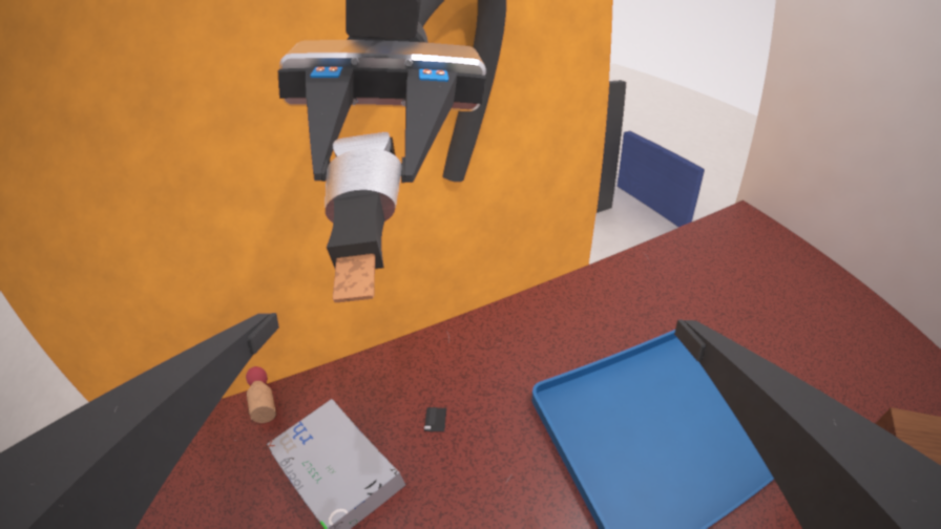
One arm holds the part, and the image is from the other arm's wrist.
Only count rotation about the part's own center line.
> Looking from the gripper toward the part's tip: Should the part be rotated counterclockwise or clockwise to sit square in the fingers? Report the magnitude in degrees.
10° counterclockwise
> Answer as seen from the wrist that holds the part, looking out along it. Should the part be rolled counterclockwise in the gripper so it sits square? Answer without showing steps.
Yes
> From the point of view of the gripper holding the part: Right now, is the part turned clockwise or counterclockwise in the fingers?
Clockwise
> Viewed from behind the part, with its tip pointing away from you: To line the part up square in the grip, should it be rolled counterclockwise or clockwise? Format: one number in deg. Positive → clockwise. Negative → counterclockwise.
-10
